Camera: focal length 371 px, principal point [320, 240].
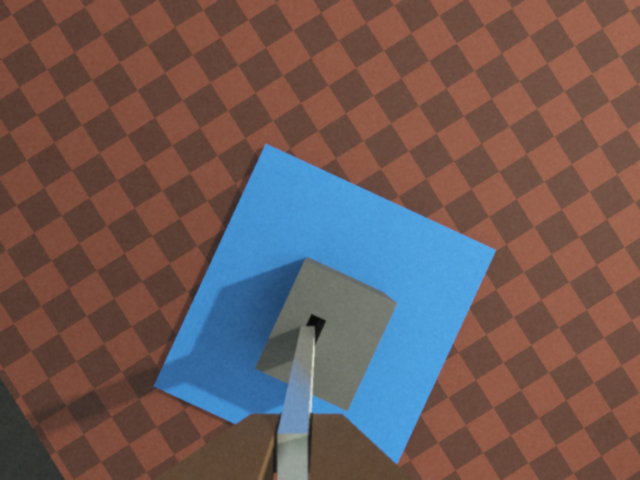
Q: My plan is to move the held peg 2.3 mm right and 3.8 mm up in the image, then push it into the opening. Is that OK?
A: No. Twist the held peg 25 degrees clockwise, as seen from its tail end. Then make that move, and guide it straight in.
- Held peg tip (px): [307, 339]
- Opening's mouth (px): [312, 330]
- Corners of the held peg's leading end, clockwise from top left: [301, 326], [314, 326], [314, 351], [301, 351]
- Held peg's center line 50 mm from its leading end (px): [302, 383]
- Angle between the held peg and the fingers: 0 degrees
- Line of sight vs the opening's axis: 14 degrees
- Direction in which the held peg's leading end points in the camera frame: [0.00, 0.00, 1.00]

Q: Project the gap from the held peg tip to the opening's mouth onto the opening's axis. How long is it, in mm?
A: Hard to tell when looking along the axis: roughly 0 to 12 mm. A look from the side would settle it.
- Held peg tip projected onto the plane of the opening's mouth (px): [307, 338]
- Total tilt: 0 degrees
